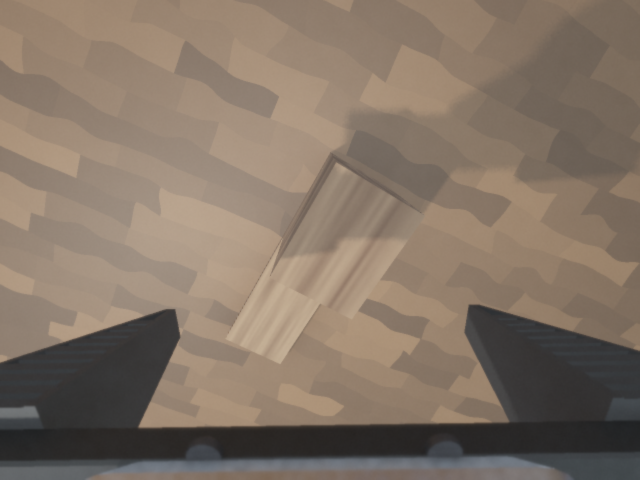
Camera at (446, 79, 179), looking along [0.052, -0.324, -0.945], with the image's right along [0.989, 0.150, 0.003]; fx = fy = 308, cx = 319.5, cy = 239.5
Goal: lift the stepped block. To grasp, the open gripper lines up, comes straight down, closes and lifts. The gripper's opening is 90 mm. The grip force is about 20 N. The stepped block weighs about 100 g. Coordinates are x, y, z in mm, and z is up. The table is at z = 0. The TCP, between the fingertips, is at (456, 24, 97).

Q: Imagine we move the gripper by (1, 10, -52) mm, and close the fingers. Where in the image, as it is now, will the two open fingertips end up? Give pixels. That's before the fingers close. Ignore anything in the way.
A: (229, 238) and (424, 235)

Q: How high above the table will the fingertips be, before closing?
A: 44 mm

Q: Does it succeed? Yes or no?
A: Yes

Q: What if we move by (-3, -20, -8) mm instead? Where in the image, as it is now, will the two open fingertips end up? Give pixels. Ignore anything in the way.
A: (177, 356) and (430, 352)

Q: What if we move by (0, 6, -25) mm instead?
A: (205, 271) and (441, 267)

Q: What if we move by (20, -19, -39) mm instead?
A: (259, 314) and (456, 311)

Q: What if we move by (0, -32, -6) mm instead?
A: (185, 386) and (432, 383)

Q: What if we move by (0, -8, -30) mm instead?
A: (209, 296) and (427, 293)

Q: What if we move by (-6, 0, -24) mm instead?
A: (188, 284) and (422, 281)
